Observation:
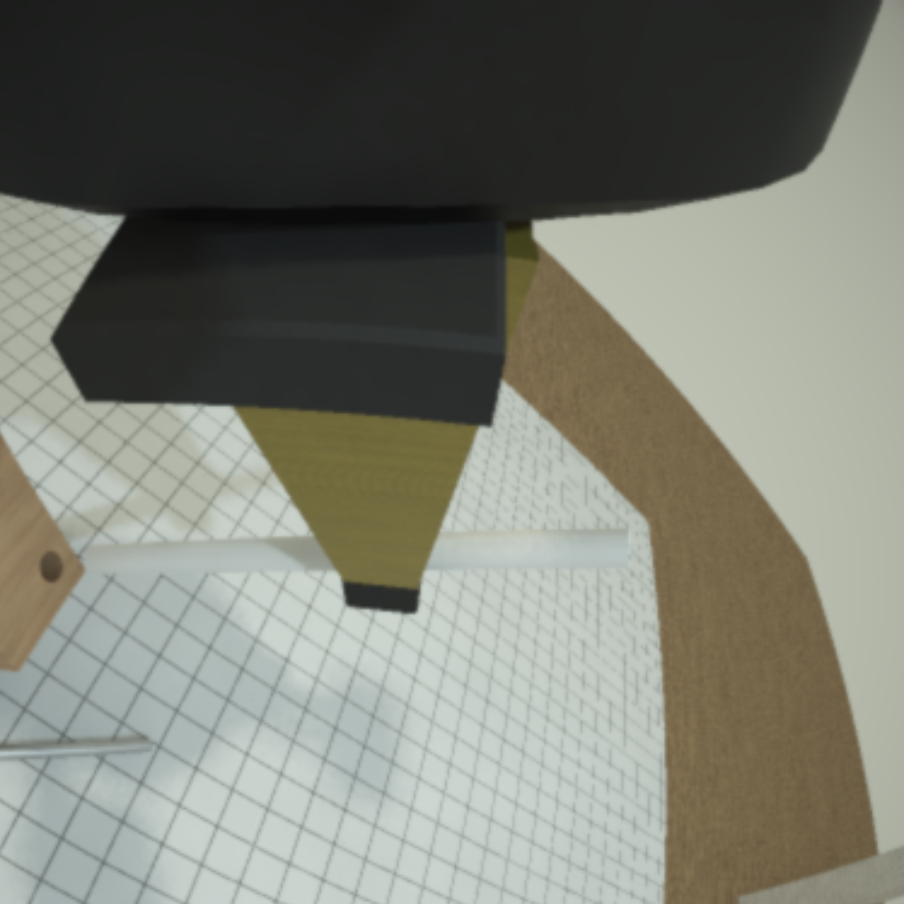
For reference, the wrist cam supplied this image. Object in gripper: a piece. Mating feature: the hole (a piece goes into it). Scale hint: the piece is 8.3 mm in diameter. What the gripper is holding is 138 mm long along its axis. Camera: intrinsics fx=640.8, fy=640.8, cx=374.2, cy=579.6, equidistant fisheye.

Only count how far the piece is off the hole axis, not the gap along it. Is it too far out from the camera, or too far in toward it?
Too far out from the camera, 9.6 mm.
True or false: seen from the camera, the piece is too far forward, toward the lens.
False
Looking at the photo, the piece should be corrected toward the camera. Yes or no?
Yes
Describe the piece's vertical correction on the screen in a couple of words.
Move it down
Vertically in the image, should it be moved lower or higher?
Lower
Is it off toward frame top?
Yes
